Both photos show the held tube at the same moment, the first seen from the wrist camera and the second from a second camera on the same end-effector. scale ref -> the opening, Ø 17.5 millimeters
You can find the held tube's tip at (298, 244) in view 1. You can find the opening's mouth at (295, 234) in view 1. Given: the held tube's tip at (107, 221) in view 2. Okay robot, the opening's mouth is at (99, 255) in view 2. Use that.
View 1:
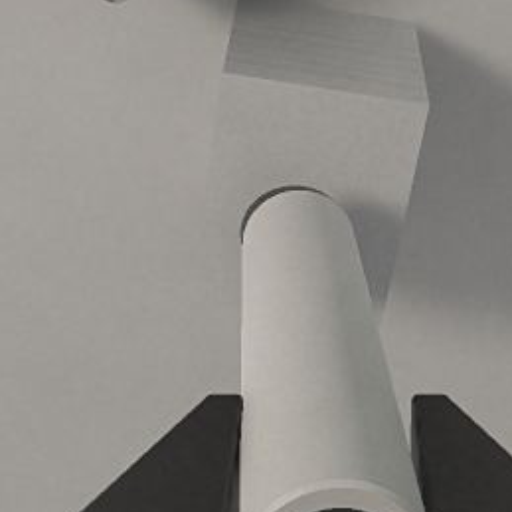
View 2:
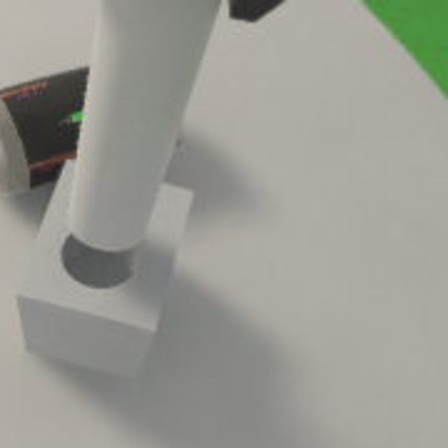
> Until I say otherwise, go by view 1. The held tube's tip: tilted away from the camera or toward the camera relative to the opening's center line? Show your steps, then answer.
Tip at (298, 244)
50 mm back along its center line: (316, 393)
If it were straight, that would be at (288, 460)
The difference has a component of 63.4 px toward the camera
At about 7.17 px/mm, that's 63.4 / 7.17 = 8.8 mm
Its tail end leans asin(8.8 / 50) = 10° that way, so its tip points away from the camera
Answer: Away
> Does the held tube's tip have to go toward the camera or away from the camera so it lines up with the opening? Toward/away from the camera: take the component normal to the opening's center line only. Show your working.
View 1: tip at (298, 244), opening at (295, 234)
View 2: tip at (107, 221), opening at (99, 255)
Let g be the gap along the axis, d the offset away from view 1's camera, and s the offset to the right in view 1
s ≈ 0.6 mm
In view 1 it looks 1.4 mm out along the axis: 0.49 g + 0.87 d = 1.4
In view 2 it looks 7.6 mm out along the axis: 0.49 g - 0.87 d - 0.05 s = 7.6
Solving: g = 9.2 mm, d = -3.6 mm
Answer: Away
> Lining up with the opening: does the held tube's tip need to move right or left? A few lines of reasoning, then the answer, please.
Tip at (298, 244), opening at (295, 234)
Gap along the axis ≈ 9.3 mm
Pushed straight in, it lands at (300, 215)
Its miss has a component of 3.9 px right
Scale that way ≈ 6.34 px/mm
Offset = 3.9 / 6.34 = 0.6 mm
Answer: Left
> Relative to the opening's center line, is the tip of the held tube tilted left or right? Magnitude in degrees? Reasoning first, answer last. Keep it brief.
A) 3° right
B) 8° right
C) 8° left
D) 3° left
Tip at (298, 244)
50 mm back along its center line: (316, 393)
If it were straight, that would be at (288, 460)
The difference has a component of 24.7 px right
At about 8.86 px/mm, that's 24.7 / 8.86 = 2.8 mm
Its tail end leans asin(2.8 / 50) = 3° that way, so its tip points left
Answer: D
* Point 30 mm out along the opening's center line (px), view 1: (289, 341)
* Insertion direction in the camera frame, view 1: [0.00, -0.44, 0.90]
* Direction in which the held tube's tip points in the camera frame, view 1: [-0.07, -0.28, 0.96]
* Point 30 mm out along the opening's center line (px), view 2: (108, 179)
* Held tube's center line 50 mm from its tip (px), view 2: (153, 27)
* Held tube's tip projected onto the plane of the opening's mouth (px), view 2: (104, 242)
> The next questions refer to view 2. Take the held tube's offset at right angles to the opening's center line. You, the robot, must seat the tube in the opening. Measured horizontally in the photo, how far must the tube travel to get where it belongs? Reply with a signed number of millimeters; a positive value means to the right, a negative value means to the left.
-0.8 mm
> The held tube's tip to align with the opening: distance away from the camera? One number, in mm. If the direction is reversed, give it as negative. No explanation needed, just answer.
-3.5
